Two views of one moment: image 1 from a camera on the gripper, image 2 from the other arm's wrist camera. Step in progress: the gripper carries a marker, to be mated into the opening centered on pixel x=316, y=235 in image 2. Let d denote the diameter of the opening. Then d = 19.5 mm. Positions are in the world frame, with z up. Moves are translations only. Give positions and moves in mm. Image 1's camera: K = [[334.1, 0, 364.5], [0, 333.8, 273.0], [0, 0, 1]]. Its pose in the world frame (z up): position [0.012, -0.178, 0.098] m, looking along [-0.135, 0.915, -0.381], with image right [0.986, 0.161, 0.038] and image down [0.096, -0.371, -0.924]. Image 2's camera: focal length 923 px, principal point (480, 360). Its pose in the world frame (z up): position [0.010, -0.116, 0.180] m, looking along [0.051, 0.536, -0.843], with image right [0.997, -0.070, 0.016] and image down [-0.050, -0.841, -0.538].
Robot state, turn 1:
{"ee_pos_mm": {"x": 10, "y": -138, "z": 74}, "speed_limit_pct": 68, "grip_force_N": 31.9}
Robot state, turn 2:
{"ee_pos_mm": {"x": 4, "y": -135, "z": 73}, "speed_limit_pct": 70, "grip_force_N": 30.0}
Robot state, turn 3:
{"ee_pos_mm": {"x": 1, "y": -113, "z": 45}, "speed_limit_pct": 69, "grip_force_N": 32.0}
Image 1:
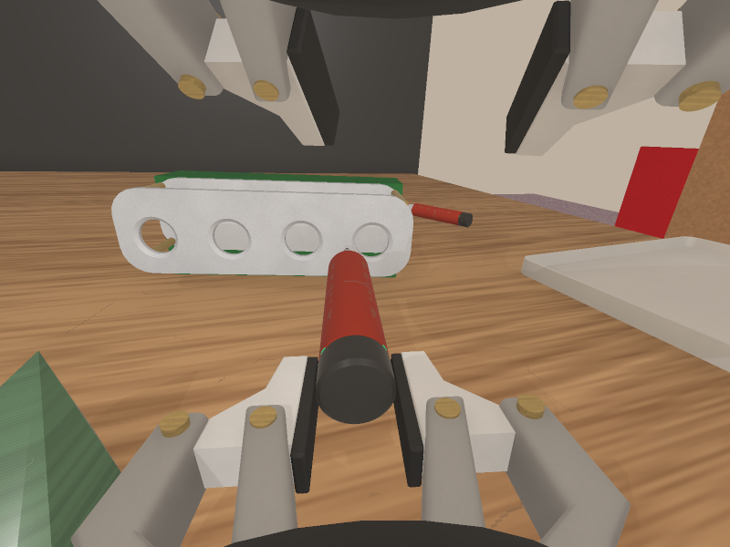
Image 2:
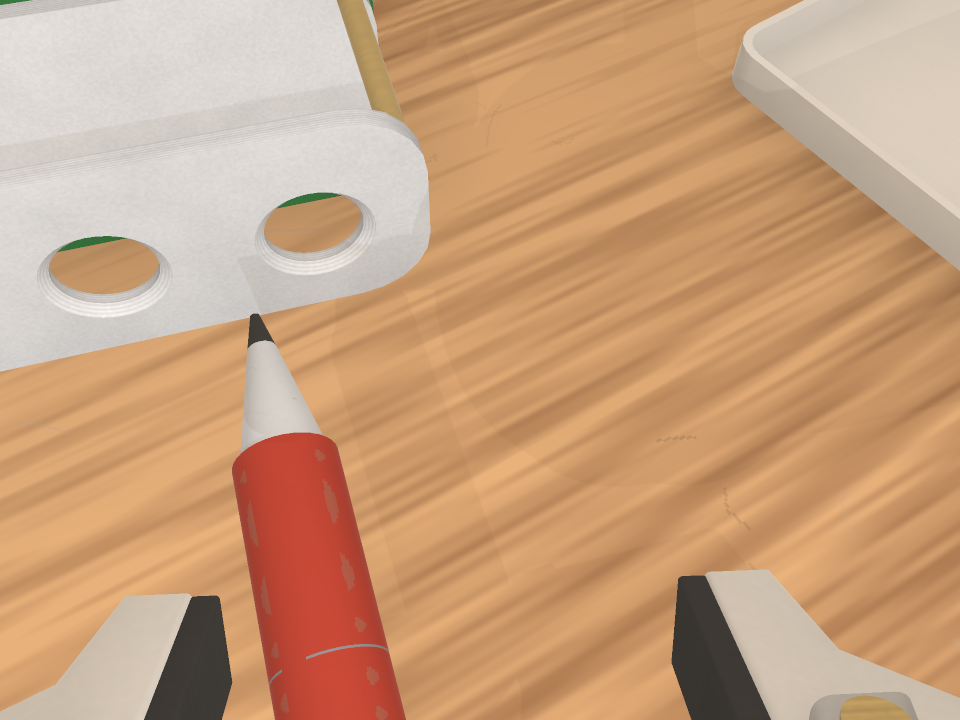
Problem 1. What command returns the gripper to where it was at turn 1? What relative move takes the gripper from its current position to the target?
{"x": 9, "y": -25, "z": 29}
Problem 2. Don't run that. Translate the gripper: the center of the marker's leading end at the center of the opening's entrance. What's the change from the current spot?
{"x": 10, "y": 19, "z": -1}
